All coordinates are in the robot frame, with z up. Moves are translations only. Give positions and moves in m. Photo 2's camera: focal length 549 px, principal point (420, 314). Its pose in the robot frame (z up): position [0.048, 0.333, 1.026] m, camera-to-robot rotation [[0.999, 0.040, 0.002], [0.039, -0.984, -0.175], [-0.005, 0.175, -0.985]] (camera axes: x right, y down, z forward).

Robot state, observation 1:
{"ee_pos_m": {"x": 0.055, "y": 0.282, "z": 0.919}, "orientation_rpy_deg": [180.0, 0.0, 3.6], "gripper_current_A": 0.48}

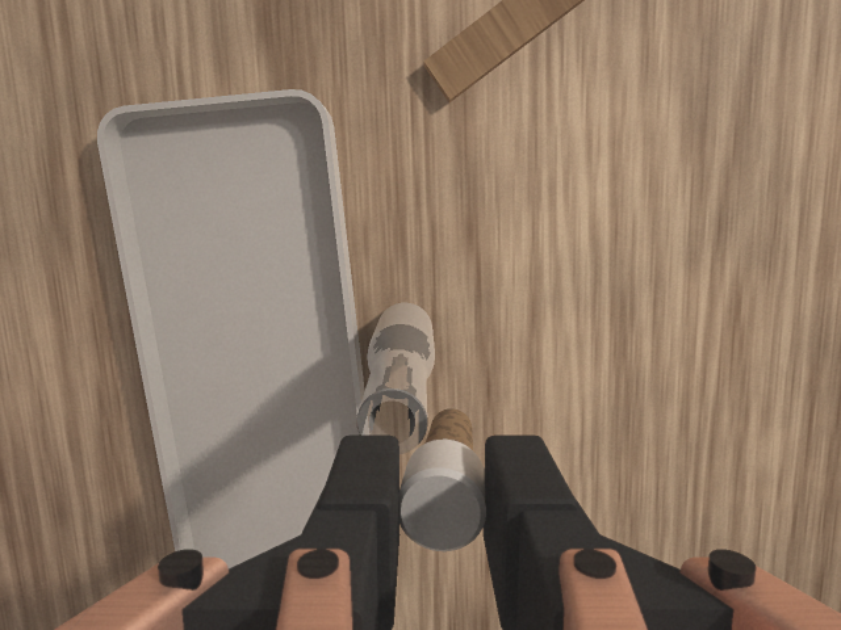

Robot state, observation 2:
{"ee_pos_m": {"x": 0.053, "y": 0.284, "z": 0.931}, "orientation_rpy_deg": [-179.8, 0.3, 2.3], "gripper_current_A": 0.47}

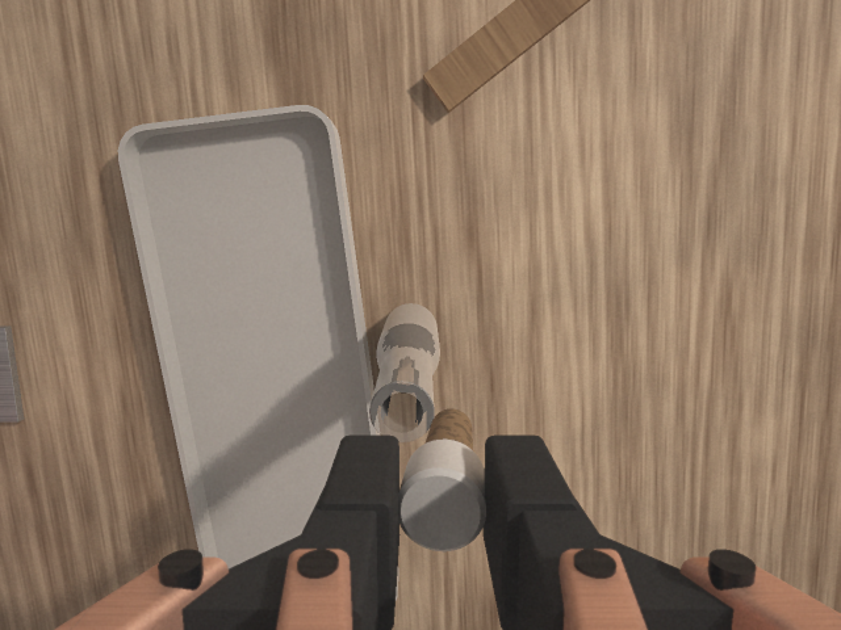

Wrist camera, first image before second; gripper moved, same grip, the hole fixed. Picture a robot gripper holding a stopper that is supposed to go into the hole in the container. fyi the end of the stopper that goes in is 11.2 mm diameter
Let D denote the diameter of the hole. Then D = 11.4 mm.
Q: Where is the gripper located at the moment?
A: {"x": 0.053, "y": 0.284, "z": 0.931}
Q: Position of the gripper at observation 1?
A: {"x": 0.055, "y": 0.282, "z": 0.919}
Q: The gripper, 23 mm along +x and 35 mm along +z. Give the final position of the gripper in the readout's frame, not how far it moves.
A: {"x": 0.076, "y": 0.284, "z": 0.966}
